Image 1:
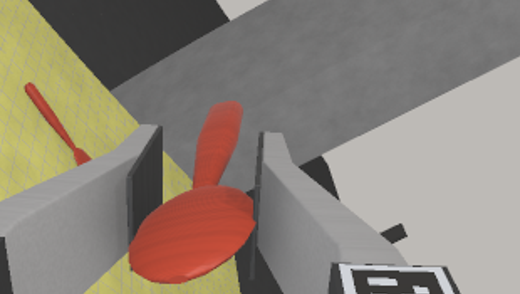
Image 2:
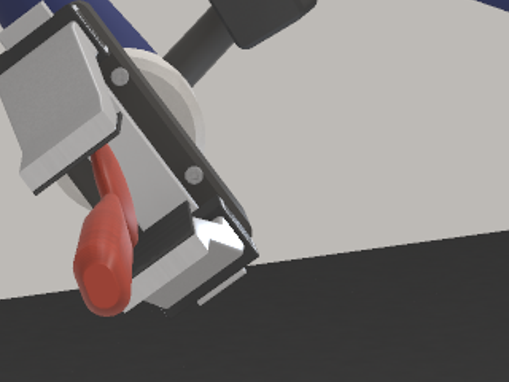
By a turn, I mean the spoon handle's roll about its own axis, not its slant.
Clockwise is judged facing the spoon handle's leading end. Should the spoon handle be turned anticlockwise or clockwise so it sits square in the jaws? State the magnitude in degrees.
16 degrees anticlockwise
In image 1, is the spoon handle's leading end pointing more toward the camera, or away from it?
away
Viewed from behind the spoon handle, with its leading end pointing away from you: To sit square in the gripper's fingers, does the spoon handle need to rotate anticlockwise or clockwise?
clockwise
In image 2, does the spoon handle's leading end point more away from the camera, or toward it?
toward
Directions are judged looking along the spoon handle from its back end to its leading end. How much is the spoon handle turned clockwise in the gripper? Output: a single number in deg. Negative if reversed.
-16
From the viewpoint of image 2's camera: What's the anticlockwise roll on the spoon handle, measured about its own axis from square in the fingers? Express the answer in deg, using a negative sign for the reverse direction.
-16
